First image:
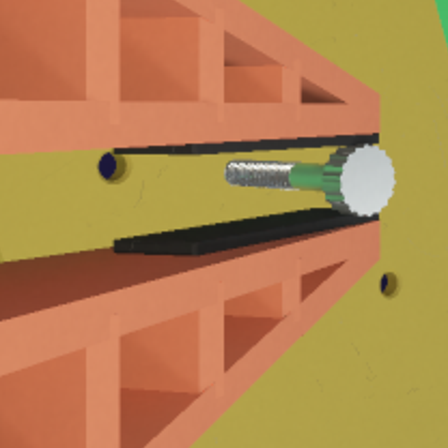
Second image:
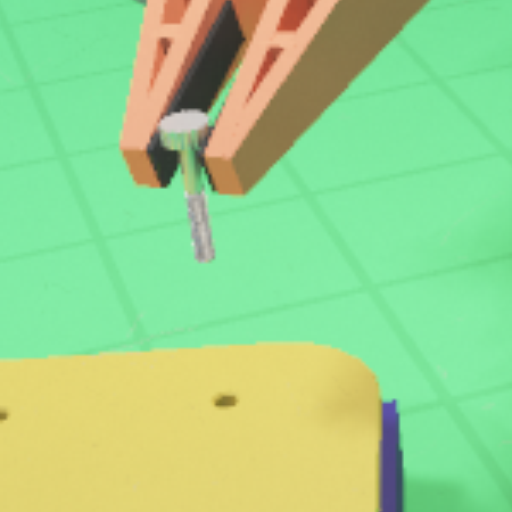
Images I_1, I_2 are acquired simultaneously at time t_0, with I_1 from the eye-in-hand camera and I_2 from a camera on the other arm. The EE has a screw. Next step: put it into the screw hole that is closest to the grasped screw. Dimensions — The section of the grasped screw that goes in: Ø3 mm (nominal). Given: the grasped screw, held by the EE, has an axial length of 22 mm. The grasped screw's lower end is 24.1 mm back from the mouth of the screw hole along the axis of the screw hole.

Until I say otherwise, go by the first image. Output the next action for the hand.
It's lined up and straight, so guide it straight in.
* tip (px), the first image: [234, 172]
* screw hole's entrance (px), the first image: [114, 166]
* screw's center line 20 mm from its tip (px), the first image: [357, 179]
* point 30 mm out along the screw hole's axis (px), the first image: [268, 174]
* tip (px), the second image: [205, 258]
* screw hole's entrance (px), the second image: [225, 399]
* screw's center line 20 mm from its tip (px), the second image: [185, 131]
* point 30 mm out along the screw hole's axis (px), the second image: [199, 222]
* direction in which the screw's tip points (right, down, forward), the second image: [0.08, 0.86, 0.51]
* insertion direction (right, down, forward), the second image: [0.07, 0.86, 0.50]
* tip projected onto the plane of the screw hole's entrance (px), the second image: [226, 399]
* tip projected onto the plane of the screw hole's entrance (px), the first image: [114, 166]
